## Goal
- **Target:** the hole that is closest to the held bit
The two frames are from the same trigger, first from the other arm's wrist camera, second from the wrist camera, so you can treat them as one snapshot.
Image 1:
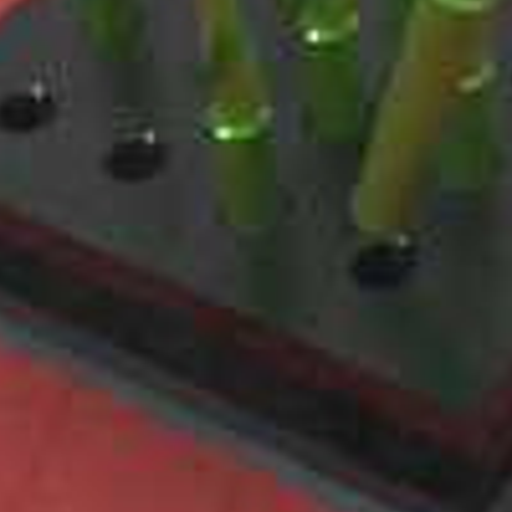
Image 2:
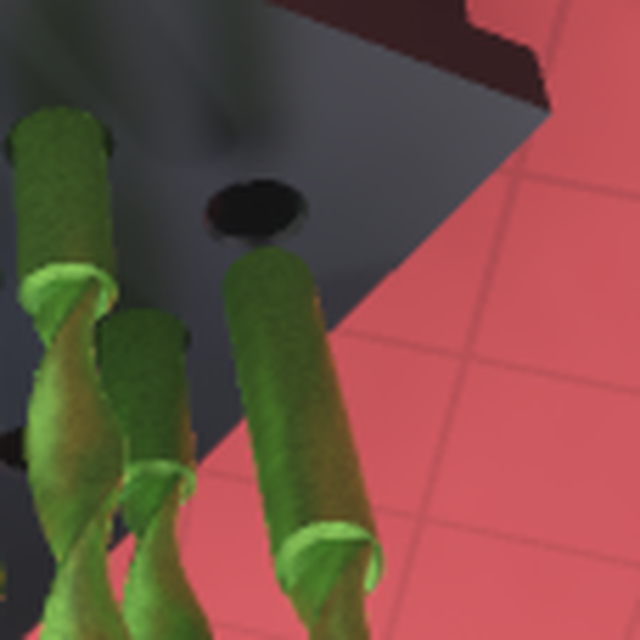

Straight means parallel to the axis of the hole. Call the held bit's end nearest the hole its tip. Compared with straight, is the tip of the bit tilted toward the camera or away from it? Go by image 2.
The tip is tilted 18° away from the camera.

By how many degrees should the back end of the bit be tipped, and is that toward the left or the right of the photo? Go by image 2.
2°, toward the left.

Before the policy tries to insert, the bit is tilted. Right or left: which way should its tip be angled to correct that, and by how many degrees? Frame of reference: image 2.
Right, 2 degrees

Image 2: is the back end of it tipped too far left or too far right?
right
